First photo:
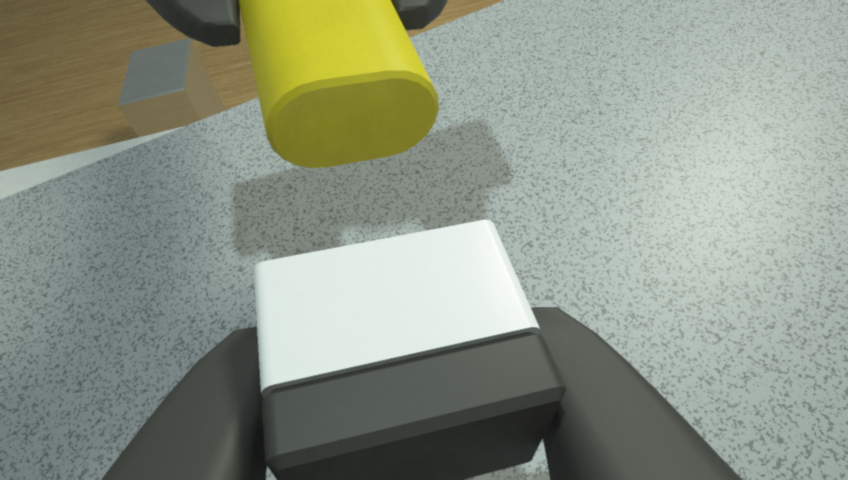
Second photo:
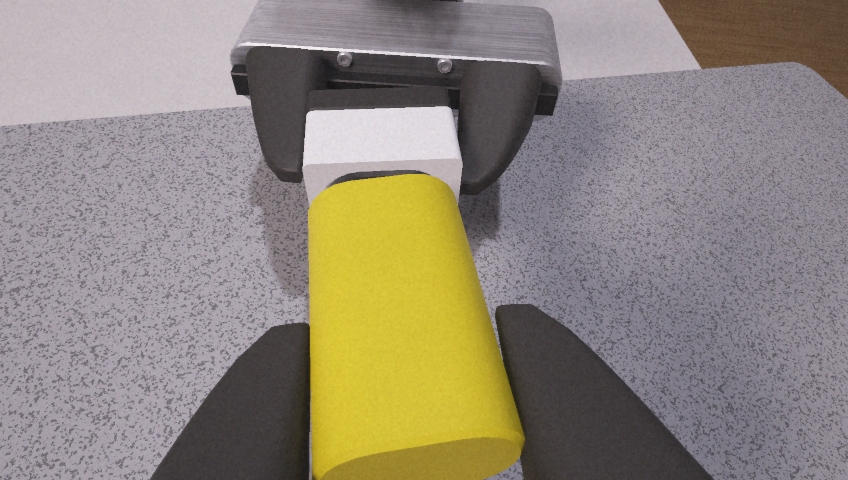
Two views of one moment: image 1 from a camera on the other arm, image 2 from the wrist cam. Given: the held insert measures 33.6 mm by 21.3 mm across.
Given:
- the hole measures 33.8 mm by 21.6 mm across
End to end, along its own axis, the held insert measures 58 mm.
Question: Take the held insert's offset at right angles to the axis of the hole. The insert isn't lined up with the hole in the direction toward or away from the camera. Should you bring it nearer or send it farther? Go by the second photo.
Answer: Farther

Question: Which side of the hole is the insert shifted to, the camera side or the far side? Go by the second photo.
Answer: The camera side, 21.6 mm.

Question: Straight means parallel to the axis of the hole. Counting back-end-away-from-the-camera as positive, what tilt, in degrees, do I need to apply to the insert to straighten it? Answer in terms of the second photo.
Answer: 4 degrees

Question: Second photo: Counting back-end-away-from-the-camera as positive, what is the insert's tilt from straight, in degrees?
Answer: -4 degrees

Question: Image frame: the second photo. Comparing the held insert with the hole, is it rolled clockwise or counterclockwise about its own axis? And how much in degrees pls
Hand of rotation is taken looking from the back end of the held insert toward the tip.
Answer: counterclockwise, 2 degrees

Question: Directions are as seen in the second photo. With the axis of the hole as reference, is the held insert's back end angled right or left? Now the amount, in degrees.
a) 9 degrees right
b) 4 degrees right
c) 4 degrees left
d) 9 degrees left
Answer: b

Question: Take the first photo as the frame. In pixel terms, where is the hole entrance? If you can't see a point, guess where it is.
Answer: [382, 290]

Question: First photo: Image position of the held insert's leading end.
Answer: [357, 125]

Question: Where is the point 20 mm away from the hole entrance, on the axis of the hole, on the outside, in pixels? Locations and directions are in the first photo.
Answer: [364, 215]

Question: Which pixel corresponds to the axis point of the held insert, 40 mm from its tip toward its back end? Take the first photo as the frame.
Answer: [317, 11]

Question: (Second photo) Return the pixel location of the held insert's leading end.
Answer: [382, 210]

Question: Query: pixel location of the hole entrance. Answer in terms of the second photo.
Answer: [384, 201]

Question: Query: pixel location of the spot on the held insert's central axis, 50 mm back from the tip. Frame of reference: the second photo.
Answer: [414, 418]

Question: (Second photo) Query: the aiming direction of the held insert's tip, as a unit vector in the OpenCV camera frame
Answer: [-0.15, -0.72, 0.67]

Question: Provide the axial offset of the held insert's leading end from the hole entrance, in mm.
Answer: 23.3 mm

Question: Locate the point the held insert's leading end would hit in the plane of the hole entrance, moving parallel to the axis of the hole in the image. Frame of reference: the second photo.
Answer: [378, 142]

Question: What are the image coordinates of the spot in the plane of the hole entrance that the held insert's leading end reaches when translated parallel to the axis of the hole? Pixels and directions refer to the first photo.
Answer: [380, 214]

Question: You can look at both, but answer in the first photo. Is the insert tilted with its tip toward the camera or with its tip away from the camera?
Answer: It's tilted 4° with its tip away from the camera.

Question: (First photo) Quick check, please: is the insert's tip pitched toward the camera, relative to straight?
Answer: No
